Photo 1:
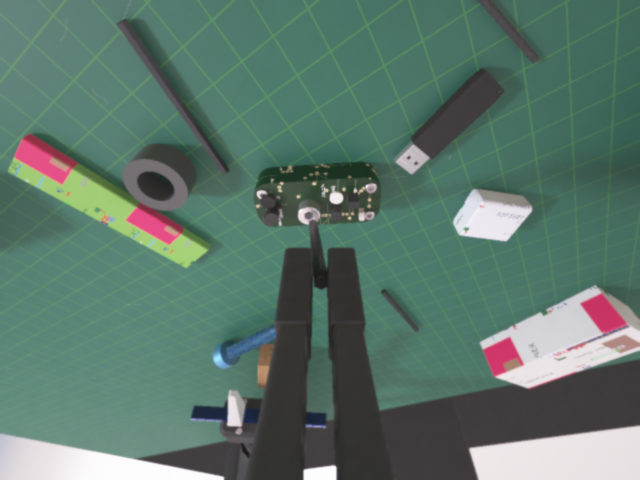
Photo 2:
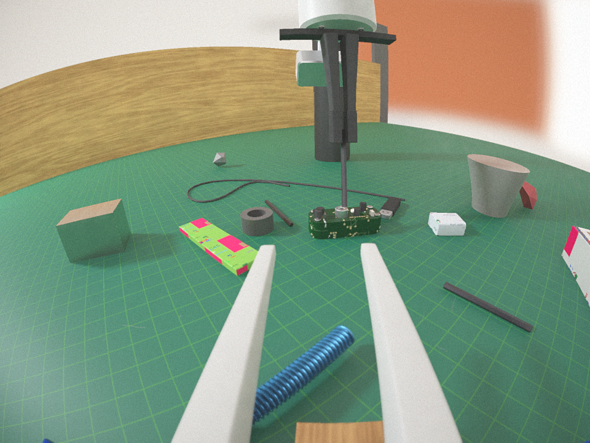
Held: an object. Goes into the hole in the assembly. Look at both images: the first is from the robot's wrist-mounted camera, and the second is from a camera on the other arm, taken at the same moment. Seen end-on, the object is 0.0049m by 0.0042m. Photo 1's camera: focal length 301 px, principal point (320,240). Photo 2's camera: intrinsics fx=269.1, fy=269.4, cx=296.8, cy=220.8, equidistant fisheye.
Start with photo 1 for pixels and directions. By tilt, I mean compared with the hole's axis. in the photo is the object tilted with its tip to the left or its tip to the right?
left
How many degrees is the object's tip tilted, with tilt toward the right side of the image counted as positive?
-2°
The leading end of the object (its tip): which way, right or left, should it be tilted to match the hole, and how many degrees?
Right, 2°
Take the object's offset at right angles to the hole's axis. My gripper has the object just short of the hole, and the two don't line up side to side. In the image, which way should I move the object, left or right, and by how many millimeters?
Left, 2.1 mm
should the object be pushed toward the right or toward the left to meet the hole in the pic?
toward the left
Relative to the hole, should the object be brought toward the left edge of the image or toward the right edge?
It should be brought toward the left edge.
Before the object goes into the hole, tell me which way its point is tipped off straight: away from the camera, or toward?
Away
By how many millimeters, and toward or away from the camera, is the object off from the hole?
2.8 mm away from the camera.
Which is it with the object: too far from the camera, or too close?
Too far from the camera, 2.8 mm.
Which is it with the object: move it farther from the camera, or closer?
Move it closer to the camera, 2.8 mm.
